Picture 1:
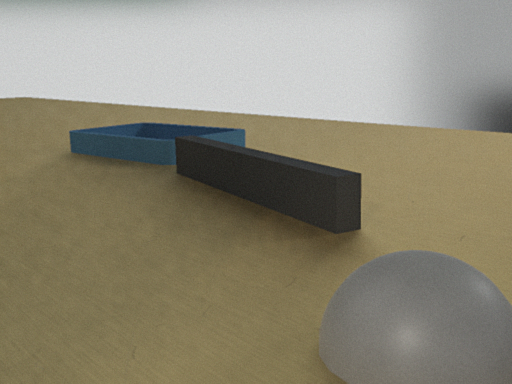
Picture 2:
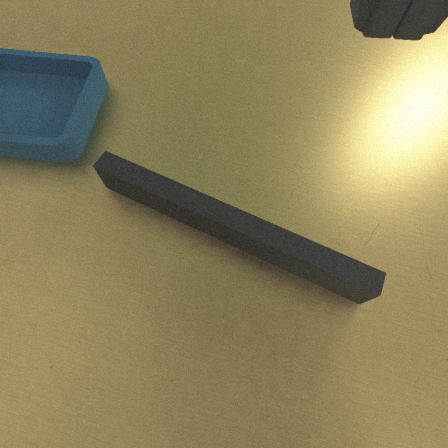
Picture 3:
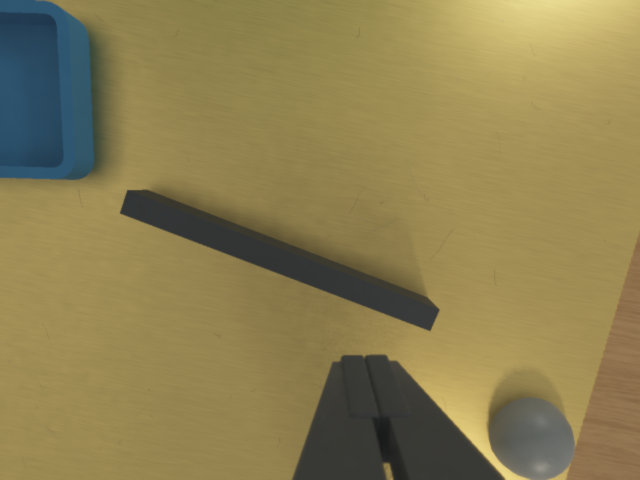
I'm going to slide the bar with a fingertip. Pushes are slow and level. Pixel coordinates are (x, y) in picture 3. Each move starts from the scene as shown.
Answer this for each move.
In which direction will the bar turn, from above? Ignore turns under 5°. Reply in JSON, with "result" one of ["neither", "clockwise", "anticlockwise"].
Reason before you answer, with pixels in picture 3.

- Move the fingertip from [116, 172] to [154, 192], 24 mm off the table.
Center of mass: [284, 258]
Looking along the push, its line passes 1 mm left of the center of mass.
That leaves almost no lever to turn it.
Answer: {"result": "neither"}

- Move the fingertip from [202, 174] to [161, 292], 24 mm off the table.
Center of mass: [284, 258]
Looking along the push, its line passes 70 mm right of the center of mass.
Pushing on the right turns it counterclockwise.
Answer: {"result": "anticlockwise"}

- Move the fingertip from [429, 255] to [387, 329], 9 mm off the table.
Center of mass: [284, 258]
Looking along the push, its line passes 91 mm left of the center of mass.
Pushing on the left turns it clockwise.
Answer: {"result": "clockwise"}

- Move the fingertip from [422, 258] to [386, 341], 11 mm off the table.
Center of mass: [284, 258]
Looking along the push, its line passes 91 mm left of the center of mass.
Pushing on the left turns it clockwise.
Answer: {"result": "clockwise"}

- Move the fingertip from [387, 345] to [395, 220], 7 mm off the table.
Center of mass: [284, 258]
Looking along the push, its line passes 78 mm right of the center of mass.
Pushing on the right turns it counterclockwise.
Answer: {"result": "anticlockwise"}

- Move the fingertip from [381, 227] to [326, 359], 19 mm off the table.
Center of mass: [284, 258]
Looking along the push, its line passes 54 mm left of the center of mass.
Pushing on the left turns it clockwise.
Answer: {"result": "clockwise"}
